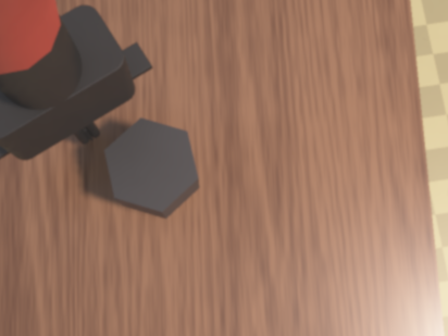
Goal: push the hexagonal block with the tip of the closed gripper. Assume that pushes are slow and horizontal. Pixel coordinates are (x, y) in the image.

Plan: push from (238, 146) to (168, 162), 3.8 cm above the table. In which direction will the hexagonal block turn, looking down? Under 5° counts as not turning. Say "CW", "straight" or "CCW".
straight
